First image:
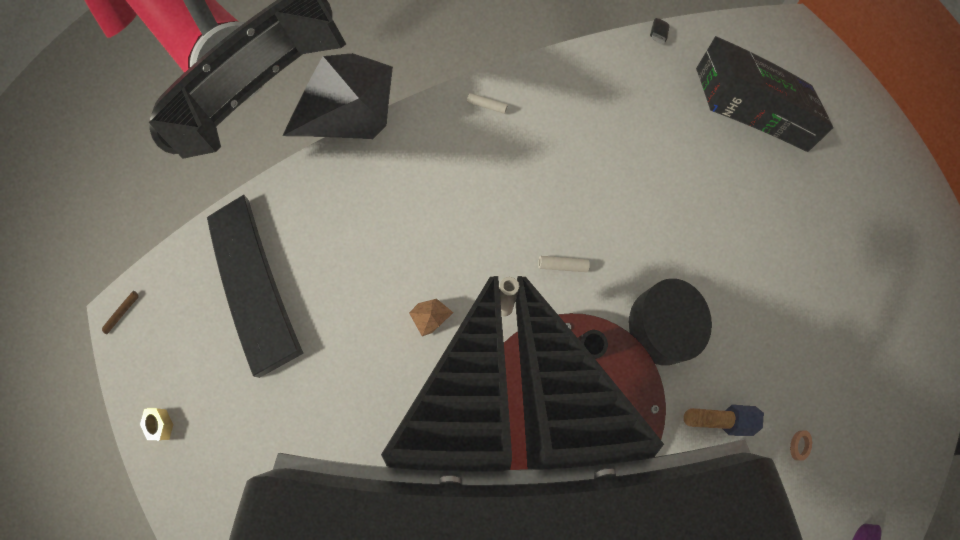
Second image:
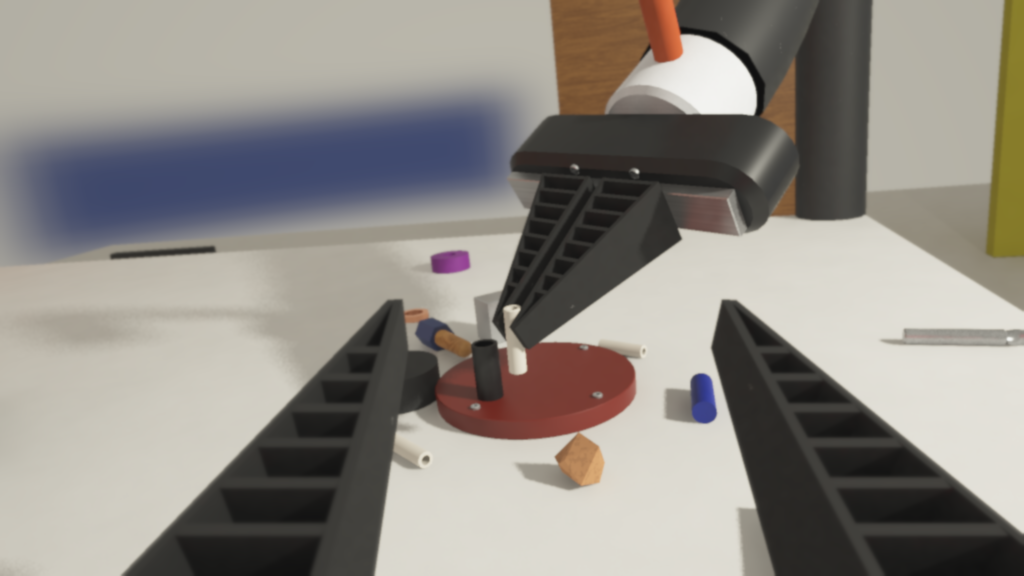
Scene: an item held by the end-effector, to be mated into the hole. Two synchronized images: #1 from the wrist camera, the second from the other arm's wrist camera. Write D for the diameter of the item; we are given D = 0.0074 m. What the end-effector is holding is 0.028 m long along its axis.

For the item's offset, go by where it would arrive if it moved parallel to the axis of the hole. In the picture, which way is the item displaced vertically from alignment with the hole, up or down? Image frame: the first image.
Up

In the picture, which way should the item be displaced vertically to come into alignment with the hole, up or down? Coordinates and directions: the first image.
Down

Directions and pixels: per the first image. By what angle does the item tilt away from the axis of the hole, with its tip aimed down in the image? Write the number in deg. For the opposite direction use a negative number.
1.8

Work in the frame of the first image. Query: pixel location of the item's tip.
(504, 308)

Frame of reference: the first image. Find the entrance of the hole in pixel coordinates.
(594, 343)

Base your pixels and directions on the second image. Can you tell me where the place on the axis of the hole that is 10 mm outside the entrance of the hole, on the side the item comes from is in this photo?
(481, 323)

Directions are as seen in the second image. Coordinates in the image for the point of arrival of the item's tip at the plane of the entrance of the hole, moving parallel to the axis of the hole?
(518, 371)

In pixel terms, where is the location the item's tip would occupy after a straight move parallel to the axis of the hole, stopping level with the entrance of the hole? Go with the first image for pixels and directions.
(504, 308)

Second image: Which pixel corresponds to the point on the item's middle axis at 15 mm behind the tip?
(515, 337)

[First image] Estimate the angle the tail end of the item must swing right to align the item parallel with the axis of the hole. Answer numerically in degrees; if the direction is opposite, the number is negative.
3.6

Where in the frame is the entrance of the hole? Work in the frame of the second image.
(484, 343)

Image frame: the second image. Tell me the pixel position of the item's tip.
(517, 370)

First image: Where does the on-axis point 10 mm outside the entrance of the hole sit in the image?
(602, 339)

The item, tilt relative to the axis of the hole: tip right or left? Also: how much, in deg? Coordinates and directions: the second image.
0.9° left
